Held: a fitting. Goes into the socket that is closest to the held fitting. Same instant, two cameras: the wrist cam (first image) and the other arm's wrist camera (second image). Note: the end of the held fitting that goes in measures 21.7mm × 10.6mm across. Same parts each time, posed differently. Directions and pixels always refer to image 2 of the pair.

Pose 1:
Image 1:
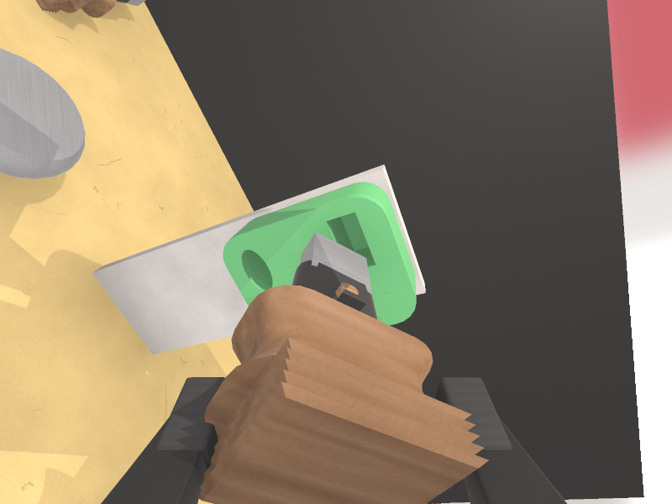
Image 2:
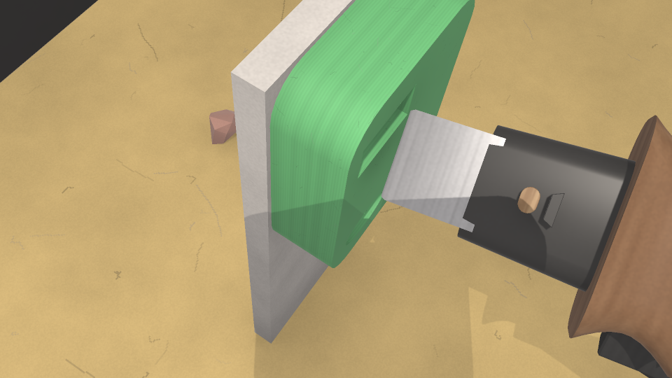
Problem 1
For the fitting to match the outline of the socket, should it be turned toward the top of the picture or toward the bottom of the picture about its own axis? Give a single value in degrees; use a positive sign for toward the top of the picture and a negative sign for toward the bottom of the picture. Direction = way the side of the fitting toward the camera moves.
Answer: +37
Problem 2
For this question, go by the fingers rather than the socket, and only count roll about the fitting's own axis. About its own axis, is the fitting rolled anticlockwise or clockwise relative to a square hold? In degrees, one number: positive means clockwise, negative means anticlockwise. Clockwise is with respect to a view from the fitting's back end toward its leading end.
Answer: +31
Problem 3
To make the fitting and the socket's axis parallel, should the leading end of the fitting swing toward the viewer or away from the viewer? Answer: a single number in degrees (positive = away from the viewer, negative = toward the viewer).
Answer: -3
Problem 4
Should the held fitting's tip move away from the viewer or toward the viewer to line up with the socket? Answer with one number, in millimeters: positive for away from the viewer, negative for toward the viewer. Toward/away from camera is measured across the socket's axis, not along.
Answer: -6
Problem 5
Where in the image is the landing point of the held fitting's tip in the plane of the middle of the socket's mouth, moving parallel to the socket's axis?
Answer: [384, 145]
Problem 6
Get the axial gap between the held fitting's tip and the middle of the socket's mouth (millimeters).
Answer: 4 mm

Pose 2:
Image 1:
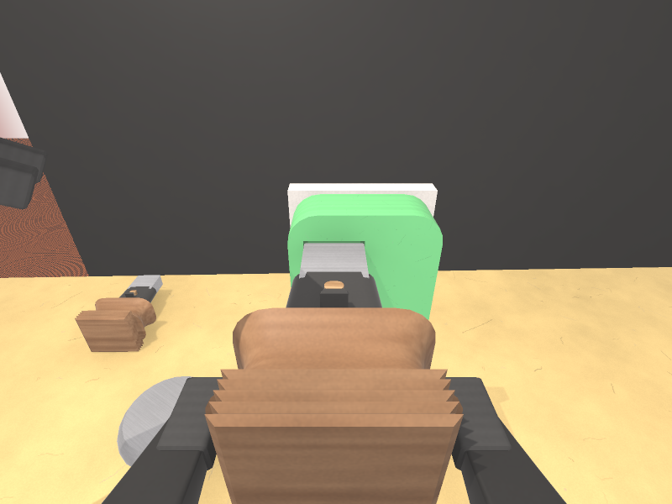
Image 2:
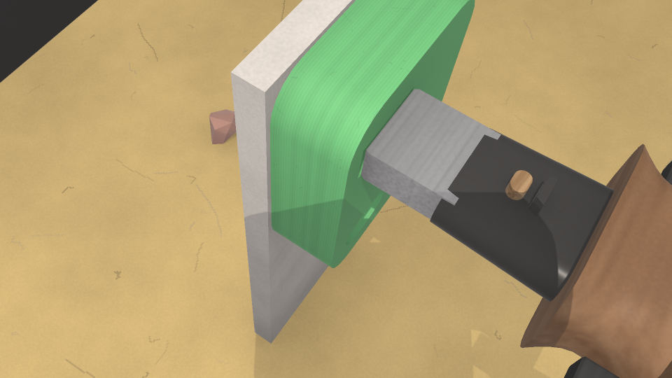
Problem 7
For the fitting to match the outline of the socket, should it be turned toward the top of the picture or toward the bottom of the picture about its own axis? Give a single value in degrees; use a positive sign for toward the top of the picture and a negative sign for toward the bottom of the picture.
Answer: 0
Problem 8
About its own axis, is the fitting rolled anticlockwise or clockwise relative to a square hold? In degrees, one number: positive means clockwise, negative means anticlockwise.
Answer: 0
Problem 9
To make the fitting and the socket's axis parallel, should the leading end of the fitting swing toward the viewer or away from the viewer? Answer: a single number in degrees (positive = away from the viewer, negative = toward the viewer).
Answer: 0
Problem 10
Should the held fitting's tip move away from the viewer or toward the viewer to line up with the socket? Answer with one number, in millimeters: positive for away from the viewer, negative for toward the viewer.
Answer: 0
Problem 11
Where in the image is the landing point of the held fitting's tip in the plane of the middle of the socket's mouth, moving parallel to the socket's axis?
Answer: [386, 131]
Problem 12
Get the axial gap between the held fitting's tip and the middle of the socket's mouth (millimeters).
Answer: 0 mm

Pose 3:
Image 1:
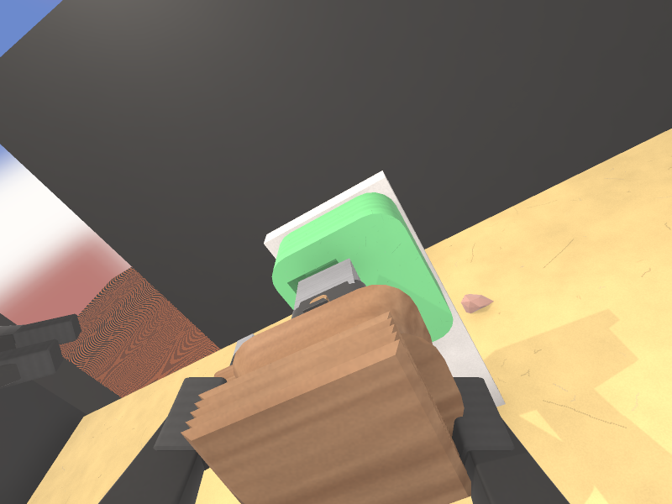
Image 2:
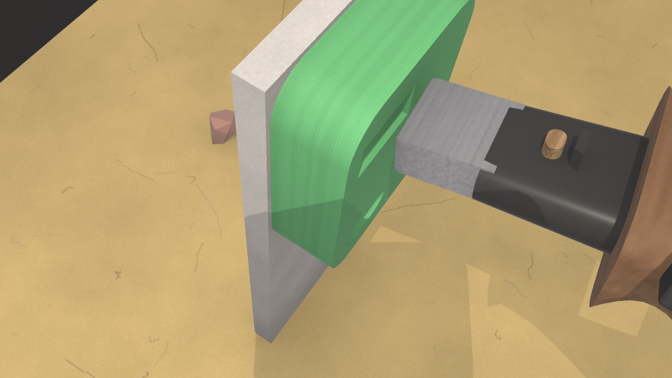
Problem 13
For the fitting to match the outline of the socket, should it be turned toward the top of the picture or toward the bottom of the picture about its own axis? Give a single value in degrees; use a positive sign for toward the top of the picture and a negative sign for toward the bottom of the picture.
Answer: -4
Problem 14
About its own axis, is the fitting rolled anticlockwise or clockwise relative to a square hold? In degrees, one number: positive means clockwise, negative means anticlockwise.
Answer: -26
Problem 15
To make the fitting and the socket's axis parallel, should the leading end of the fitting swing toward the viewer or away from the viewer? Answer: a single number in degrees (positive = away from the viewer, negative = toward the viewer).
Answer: -4
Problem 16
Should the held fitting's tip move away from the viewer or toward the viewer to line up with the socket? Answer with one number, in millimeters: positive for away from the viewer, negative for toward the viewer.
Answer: -3
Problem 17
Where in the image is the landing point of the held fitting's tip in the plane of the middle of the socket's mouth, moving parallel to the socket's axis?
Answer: [399, 115]
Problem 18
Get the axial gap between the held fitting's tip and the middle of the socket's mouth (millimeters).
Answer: 4 mm
